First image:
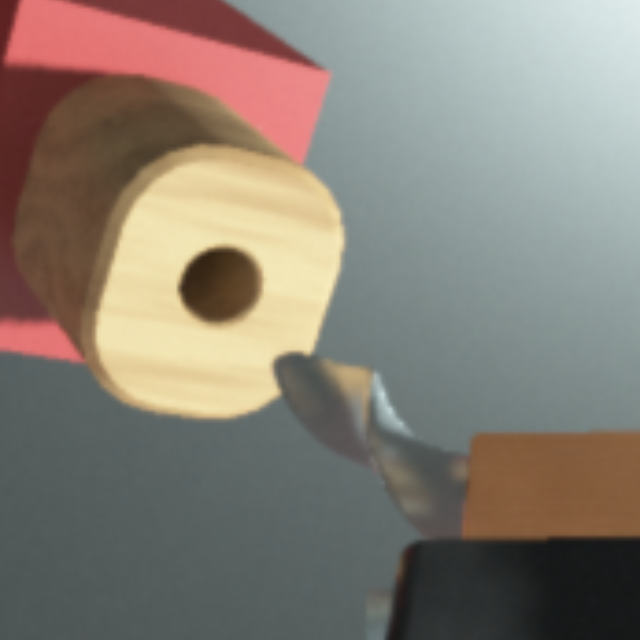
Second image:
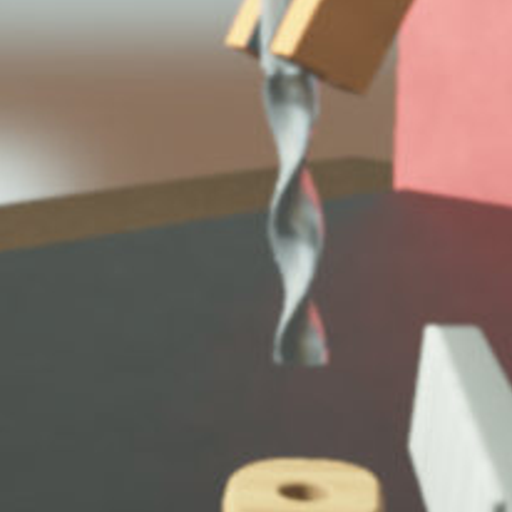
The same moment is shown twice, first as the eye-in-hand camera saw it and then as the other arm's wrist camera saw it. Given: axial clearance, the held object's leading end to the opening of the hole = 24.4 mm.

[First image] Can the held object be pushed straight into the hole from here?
No. Swing the held object's back end 3° left, pivoting on its leading end. Move the held object 1.0 mm left and 0.6 mm up in the image. Then slide it straight in.
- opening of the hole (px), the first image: [219, 286]
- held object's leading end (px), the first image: [307, 372]
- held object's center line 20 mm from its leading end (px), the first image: [396, 447]
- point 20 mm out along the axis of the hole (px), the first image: [283, 353]
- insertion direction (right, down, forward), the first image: [-0.48, -0.40, 0.78]
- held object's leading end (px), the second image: [300, 361]
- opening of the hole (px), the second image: [304, 490]
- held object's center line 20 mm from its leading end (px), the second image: [296, 251]
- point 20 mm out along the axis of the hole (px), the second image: [307, 386]
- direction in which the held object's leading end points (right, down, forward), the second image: [0.07, 0.94, 0.32]
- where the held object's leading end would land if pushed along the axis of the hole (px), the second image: [298, 490]
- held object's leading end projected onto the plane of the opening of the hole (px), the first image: [228, 290]
